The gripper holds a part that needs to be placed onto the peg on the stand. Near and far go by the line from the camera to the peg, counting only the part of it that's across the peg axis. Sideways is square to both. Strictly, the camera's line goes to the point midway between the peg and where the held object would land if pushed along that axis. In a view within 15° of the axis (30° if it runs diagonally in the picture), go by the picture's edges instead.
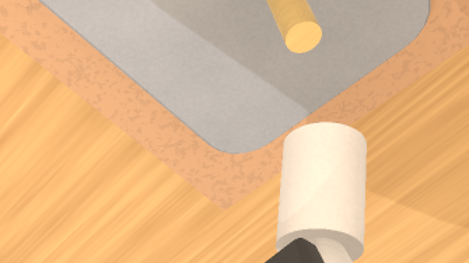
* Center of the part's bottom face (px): (324, 143)
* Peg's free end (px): (303, 37)
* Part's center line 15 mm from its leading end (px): (320, 223)
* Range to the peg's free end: 17.0 cm
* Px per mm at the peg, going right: 5.7
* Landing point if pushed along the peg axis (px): (281, 45)
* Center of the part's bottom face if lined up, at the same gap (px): (349, 135)

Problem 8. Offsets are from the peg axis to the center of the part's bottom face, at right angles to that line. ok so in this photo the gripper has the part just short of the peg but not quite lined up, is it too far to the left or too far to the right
too far to the left

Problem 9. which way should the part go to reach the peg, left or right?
right

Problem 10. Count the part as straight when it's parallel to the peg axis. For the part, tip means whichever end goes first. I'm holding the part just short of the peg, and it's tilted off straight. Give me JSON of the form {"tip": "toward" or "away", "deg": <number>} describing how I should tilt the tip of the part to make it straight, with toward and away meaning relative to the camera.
{"tip": "away", "deg": 10}

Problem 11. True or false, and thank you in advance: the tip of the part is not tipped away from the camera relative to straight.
True

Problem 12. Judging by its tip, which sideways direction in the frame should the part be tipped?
Left

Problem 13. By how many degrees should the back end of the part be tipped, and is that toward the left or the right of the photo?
21°, toward the right.
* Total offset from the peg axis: 4.1 mm
